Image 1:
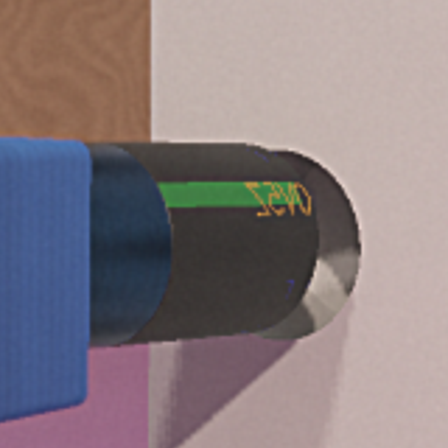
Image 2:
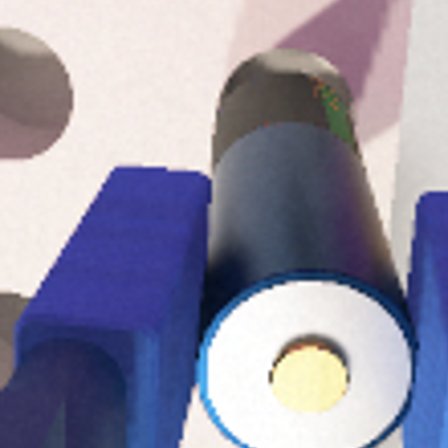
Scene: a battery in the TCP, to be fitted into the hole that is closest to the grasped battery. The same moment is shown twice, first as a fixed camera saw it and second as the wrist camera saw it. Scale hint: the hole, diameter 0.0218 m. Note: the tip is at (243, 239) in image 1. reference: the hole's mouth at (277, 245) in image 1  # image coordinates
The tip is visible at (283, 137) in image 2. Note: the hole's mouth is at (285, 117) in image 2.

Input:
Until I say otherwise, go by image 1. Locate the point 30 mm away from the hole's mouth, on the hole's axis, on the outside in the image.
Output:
(124, 268)

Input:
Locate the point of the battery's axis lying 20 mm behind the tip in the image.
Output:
(127, 243)

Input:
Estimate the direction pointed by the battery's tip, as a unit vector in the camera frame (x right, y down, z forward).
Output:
[0.62, -0.12, 0.78]

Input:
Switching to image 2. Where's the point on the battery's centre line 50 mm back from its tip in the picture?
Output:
(298, 281)

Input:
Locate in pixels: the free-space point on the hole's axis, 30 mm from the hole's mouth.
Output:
(276, 174)

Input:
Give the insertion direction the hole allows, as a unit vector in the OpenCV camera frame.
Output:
[0.06, -0.31, 0.95]

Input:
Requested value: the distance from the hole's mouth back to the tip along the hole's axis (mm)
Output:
7.4 mm

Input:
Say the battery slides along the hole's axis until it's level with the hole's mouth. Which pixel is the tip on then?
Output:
(285, 125)

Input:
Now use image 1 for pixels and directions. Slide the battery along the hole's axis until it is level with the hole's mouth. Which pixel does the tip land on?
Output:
(277, 234)

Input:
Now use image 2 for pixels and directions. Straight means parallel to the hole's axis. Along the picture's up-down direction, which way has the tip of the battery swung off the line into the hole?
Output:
Upward

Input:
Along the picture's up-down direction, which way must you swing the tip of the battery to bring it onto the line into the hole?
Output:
Downward

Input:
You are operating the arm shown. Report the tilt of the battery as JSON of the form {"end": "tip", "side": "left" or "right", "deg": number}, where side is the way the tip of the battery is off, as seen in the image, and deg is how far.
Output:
{"end": "tip", "side": "left", "deg": 4}

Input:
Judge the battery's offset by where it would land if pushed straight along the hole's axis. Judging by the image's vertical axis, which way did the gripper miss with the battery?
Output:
Down
